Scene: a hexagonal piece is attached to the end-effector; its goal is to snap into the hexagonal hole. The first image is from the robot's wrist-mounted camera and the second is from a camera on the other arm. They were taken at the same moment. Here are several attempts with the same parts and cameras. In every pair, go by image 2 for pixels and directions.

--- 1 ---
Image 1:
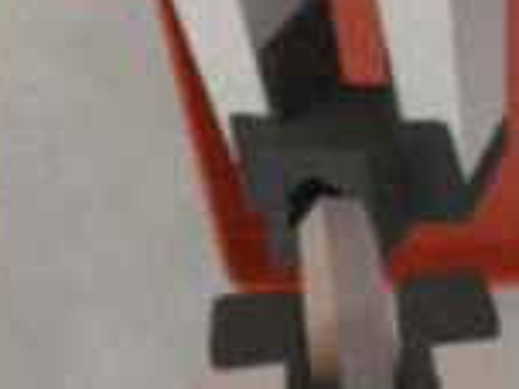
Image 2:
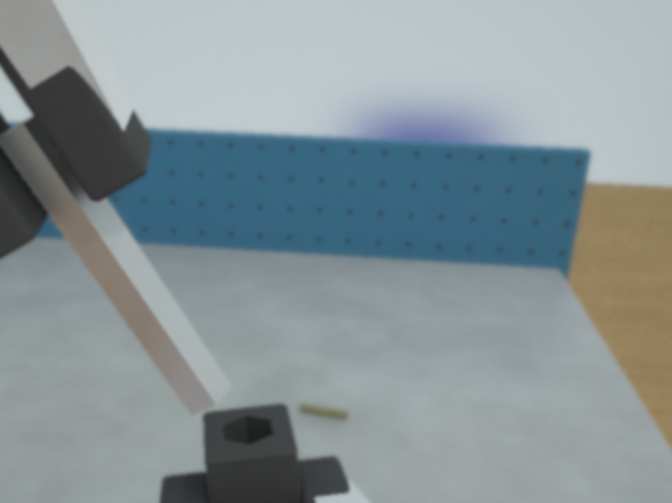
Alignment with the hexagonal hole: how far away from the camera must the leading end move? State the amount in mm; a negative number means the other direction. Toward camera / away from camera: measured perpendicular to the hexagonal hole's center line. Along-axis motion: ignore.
1.0
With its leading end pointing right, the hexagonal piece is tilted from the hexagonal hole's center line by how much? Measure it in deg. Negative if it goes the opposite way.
25
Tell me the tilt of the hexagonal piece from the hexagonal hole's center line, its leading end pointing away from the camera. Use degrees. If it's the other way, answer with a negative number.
0
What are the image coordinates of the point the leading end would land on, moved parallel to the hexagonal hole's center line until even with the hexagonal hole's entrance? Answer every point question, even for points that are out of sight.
[212, 437]
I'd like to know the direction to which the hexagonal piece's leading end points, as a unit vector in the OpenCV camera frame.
[0.48, 0.78, 0.41]

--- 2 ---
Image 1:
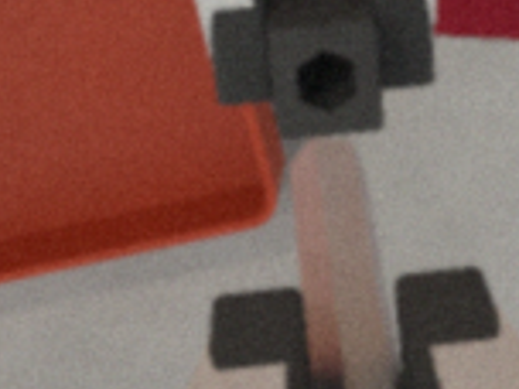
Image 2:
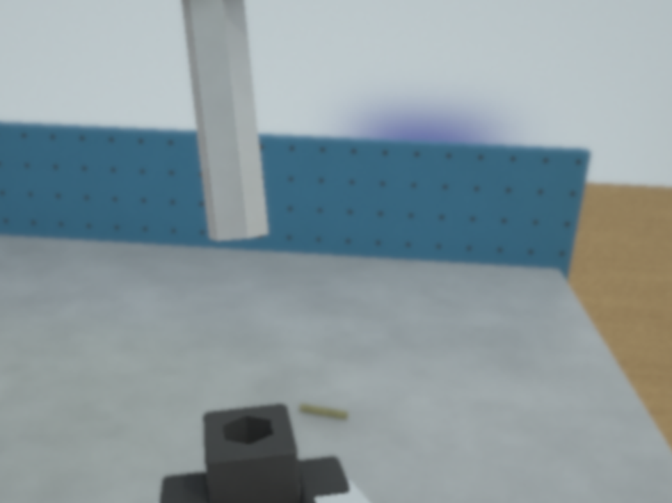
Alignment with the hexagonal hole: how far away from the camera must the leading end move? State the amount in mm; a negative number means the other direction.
0.2
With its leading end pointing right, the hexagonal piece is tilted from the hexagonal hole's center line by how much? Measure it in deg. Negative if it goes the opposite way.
1
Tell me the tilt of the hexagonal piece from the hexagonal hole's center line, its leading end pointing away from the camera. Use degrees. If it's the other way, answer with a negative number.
-12
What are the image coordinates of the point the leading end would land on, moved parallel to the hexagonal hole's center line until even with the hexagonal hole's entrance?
[256, 429]
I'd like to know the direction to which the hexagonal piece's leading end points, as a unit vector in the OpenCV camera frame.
[0.10, 0.97, 0.22]
